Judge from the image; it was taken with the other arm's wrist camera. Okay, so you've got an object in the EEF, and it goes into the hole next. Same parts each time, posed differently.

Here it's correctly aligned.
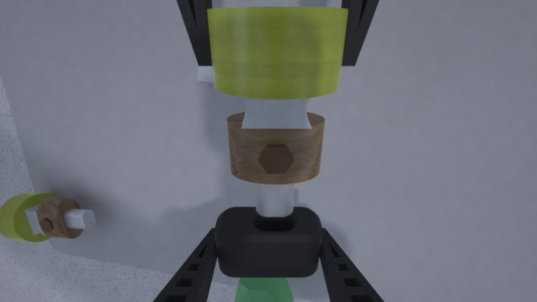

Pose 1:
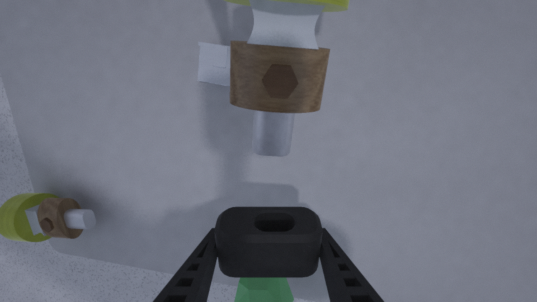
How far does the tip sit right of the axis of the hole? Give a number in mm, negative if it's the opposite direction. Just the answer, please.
-1.7
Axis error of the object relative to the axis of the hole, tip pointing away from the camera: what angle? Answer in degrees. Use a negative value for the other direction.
-1
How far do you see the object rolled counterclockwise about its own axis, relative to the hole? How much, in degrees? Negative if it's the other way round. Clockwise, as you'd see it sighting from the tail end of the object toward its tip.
2
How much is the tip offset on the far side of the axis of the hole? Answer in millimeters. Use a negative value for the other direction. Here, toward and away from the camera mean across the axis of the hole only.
8.3
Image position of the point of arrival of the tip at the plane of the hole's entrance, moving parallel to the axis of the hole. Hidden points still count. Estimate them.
(270, 207)
